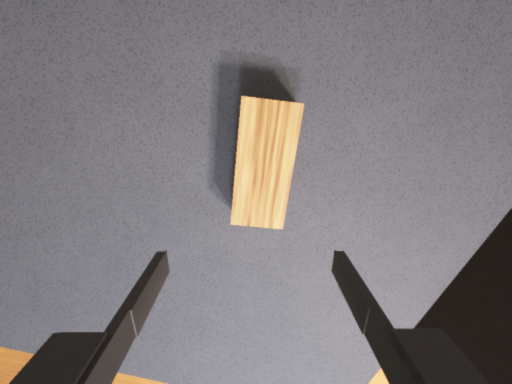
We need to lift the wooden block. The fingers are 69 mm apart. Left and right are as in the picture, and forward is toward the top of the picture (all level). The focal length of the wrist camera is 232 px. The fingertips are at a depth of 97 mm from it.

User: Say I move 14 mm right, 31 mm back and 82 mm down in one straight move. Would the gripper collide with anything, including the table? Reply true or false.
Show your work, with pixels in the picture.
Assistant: Path of the gripper's tip: [251, 261] to [268, 230]
Height above the table: 146 mm to 64 mm
Nothing is in the way.
Answer: false
